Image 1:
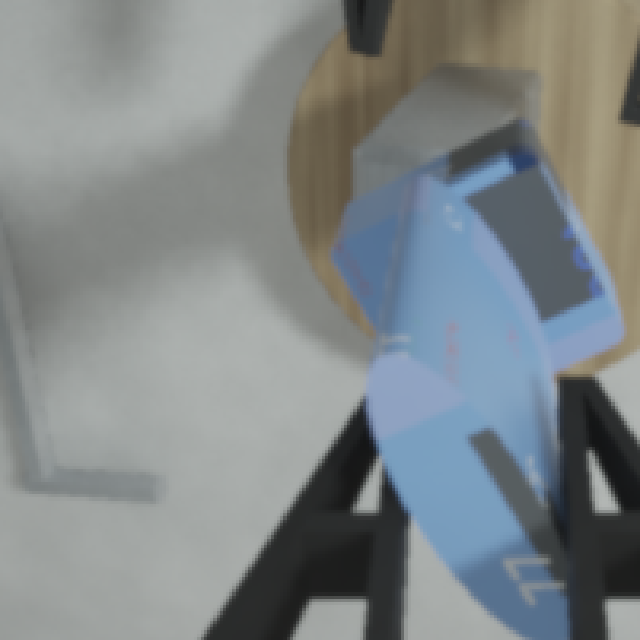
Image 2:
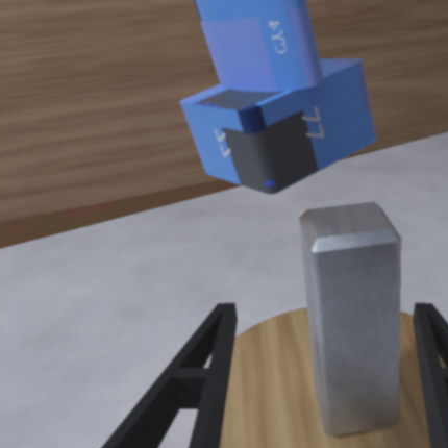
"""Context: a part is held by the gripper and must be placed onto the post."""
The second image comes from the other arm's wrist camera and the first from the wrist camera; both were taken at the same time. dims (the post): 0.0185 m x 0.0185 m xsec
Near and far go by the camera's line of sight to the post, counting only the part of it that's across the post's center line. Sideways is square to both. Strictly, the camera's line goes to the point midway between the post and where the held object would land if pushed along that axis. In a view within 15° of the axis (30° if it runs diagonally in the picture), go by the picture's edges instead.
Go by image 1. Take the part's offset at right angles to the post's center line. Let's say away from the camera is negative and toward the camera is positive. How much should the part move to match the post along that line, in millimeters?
-7 mm
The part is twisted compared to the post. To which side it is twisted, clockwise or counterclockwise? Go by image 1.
Counterclockwise
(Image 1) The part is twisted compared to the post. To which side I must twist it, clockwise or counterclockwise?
Clockwise
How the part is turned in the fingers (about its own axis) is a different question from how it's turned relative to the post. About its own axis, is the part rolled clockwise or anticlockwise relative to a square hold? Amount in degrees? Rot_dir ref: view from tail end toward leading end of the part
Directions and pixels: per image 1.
27° anticlockwise
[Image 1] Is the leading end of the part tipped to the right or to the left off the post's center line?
Left
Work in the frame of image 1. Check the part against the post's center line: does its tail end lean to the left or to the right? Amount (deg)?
9° right
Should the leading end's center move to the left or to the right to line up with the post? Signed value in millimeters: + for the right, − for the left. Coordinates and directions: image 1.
-9
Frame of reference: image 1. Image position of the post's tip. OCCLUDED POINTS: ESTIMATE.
[417, 220]
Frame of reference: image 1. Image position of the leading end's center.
[480, 248]
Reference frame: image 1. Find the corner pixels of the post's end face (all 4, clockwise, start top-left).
[362, 160], [475, 170], [472, 277], [363, 267]
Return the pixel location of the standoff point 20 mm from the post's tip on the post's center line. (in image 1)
[379, 276]
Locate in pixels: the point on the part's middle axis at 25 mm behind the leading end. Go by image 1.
[479, 338]
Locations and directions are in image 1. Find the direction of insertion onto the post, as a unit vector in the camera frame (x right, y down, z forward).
[0.18, -0.44, 0.88]
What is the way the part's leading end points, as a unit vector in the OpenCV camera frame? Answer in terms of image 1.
[0.00, -0.45, 0.89]
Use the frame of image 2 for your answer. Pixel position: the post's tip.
[347, 218]
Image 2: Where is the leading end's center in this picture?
[288, 157]
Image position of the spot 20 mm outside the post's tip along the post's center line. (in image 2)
[343, 119]
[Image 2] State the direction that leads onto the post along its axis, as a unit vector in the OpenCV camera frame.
[0.06, 0.85, 0.53]
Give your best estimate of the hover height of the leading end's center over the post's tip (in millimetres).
15
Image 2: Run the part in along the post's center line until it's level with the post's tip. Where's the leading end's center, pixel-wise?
[295, 230]
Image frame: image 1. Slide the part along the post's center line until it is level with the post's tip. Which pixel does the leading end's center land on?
[501, 208]
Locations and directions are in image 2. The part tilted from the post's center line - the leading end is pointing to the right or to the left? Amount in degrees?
10° right
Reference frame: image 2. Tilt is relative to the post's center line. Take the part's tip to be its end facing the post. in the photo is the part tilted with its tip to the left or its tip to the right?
right
